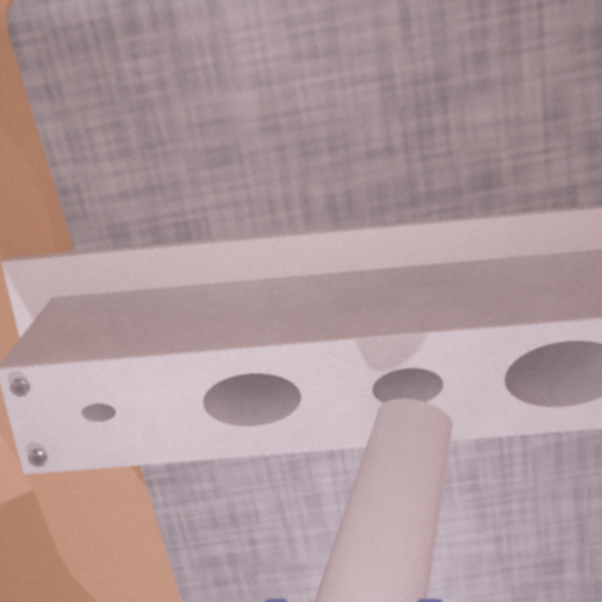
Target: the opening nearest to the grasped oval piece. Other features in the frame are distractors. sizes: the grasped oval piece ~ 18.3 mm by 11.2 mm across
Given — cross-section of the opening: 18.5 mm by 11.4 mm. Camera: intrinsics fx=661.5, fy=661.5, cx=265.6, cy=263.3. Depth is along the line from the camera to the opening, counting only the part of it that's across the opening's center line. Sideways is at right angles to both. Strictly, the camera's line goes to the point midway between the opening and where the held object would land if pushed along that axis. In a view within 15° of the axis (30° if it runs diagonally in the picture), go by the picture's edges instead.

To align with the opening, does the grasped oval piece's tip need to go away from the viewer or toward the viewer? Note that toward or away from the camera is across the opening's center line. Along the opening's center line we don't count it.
Toward

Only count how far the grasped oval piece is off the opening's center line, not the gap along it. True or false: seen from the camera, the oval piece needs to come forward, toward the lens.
True

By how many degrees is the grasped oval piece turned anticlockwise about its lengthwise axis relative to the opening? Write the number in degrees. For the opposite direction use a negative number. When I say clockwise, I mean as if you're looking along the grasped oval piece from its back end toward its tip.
-5

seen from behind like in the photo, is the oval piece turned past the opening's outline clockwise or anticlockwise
clockwise
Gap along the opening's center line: 8.8 mm
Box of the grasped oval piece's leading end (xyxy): [383, 400, 447, 432]
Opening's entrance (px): x=407, y=387

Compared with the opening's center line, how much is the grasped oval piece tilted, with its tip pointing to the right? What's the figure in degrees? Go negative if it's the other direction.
19

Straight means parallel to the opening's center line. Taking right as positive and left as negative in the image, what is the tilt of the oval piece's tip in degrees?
19°
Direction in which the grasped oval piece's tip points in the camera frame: [0.33, -0.35, 0.87]
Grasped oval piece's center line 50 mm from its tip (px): x=378, y=569
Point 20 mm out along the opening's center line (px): x=425, y=432
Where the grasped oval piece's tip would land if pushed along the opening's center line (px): x=408, y=397
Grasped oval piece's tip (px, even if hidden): x=415, y=416
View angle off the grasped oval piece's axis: 34°
